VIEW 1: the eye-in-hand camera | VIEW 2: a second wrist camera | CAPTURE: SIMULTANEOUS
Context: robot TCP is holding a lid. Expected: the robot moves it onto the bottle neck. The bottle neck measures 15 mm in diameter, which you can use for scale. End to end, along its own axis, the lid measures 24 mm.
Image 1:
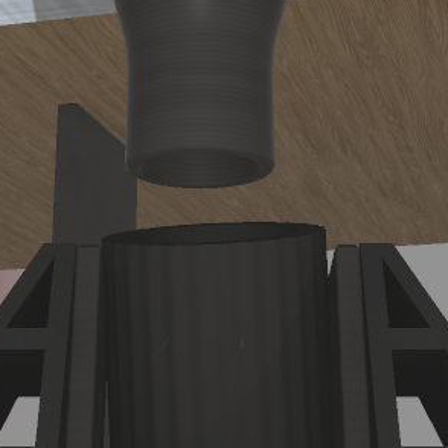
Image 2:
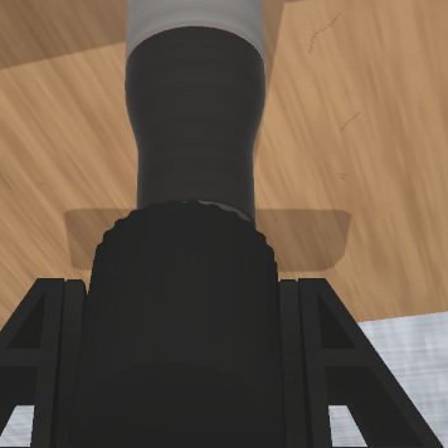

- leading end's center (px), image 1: (213, 232)
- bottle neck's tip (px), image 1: (200, 169)
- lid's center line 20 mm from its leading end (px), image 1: (223, 437)
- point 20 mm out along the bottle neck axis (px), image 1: (199, 375)
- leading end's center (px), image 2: (185, 271)
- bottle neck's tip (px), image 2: (195, 231)
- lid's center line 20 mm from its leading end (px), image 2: (176, 404)
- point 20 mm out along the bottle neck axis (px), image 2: (196, 385)
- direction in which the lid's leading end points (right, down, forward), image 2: [0.05, -0.57, 0.82]
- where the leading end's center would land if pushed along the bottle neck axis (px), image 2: (185, 226)
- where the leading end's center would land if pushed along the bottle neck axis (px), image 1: (213, 172)
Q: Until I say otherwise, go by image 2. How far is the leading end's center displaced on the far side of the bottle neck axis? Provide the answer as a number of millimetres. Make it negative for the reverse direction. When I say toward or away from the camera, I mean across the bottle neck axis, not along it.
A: -1.2
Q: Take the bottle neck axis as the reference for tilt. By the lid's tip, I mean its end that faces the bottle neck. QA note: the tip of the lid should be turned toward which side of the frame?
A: Left
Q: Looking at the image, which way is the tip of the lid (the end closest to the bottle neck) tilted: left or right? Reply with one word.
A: right
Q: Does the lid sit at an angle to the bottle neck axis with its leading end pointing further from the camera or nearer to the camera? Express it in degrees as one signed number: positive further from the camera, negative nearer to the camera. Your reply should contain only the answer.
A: 19
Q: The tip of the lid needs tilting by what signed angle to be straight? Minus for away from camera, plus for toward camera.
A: +19°
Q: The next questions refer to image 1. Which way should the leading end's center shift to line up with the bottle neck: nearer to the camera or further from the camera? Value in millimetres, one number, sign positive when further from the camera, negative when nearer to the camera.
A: -1.1
